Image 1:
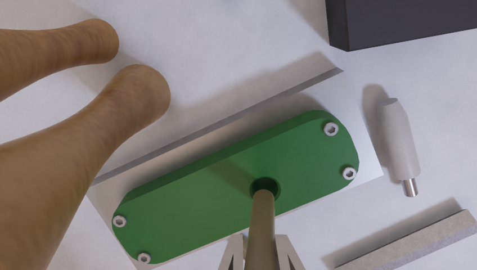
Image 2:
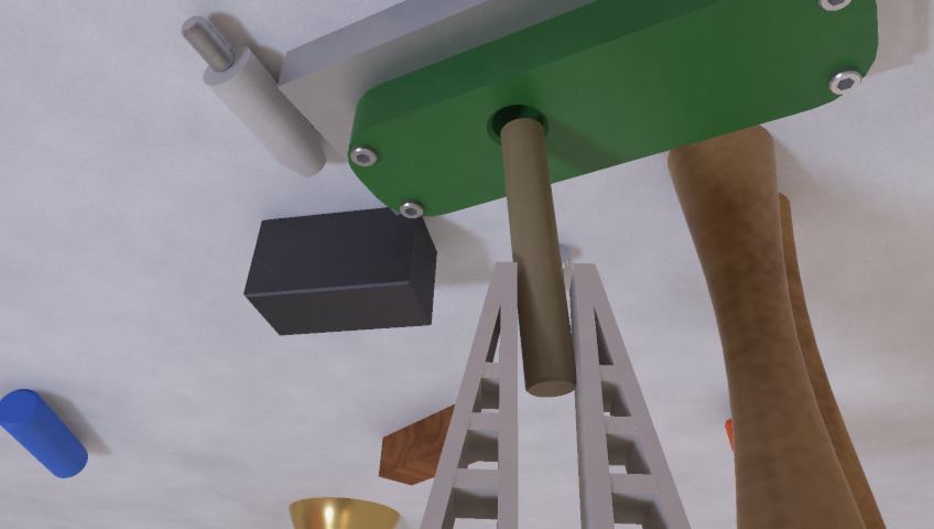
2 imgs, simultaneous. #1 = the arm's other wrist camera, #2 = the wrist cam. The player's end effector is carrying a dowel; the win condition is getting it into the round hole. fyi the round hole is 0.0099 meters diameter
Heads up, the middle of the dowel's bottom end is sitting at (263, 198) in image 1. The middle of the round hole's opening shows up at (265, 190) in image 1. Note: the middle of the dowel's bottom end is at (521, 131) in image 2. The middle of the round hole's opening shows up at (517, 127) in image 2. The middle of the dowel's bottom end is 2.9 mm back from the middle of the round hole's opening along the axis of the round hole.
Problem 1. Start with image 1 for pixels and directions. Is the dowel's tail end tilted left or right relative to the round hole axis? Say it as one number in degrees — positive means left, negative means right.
4.4
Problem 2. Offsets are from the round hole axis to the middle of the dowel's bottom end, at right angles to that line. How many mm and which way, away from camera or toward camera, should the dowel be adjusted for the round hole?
1.9 mm toward the camera.
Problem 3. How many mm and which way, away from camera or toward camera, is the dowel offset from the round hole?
1.9 mm away from the camera.
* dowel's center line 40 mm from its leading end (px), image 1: (260, 264)
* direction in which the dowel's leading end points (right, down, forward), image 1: [0.09, -0.25, 0.96]
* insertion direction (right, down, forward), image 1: [0.00, -0.32, 0.95]
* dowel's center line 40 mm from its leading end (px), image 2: (545, 330)
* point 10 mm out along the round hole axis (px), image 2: (517, 167)
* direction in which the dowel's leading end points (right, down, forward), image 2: [-0.05, -0.87, 0.50]
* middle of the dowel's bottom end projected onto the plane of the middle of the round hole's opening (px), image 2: (521, 119)
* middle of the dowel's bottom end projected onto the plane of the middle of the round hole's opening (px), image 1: (263, 195)
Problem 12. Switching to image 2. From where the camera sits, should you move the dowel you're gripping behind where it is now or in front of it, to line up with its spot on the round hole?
Behind
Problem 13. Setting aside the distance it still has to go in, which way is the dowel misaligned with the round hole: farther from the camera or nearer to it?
Nearer
